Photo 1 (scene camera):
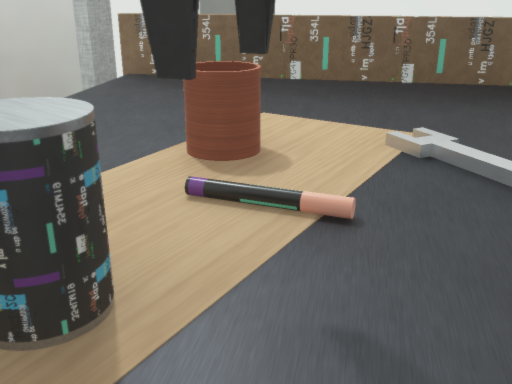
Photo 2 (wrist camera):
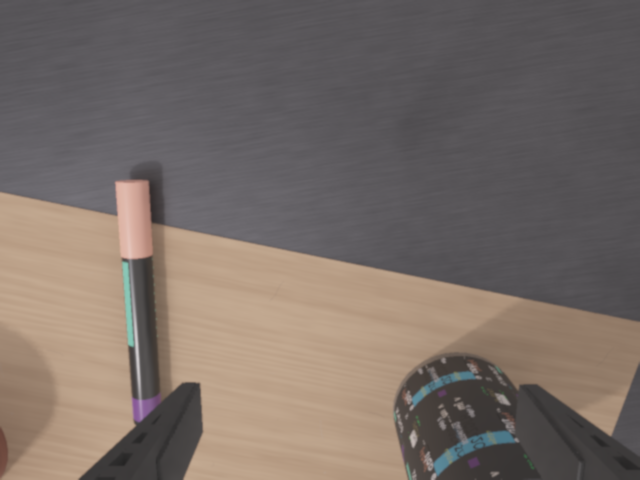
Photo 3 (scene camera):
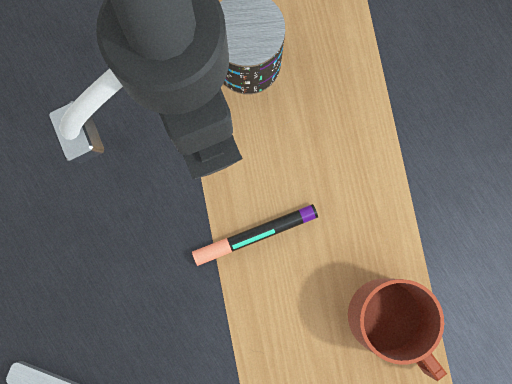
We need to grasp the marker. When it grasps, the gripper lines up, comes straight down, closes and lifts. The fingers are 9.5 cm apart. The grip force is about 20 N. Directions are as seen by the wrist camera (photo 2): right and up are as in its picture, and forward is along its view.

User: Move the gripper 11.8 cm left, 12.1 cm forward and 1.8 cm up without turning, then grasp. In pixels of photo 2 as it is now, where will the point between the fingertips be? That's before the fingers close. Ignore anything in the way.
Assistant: [129, 299]

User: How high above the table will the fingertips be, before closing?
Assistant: 0.7 cm

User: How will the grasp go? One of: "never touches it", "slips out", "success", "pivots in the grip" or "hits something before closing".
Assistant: success
